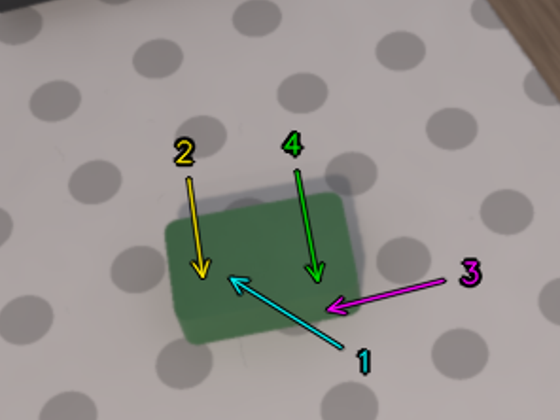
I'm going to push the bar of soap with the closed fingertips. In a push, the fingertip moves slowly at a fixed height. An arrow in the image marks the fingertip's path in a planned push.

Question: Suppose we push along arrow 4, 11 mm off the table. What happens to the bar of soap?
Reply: It slides, and turns clockwise by about 25° (seen from above).
